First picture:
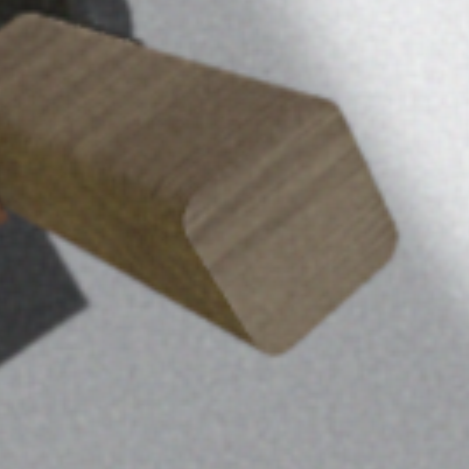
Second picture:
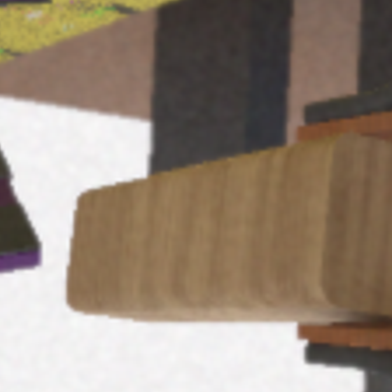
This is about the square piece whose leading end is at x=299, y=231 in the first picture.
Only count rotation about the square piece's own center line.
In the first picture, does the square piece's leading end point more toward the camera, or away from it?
Toward
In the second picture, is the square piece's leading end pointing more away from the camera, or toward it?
Away
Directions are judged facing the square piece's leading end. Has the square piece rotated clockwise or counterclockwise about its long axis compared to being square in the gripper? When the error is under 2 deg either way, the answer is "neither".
Counterclockwise
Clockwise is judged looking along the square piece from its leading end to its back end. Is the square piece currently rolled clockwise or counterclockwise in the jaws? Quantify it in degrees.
Counterclockwise, 9 deg
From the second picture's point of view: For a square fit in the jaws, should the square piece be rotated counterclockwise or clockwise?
Counterclockwise
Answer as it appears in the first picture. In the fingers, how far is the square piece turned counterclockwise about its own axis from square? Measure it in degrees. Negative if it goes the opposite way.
9
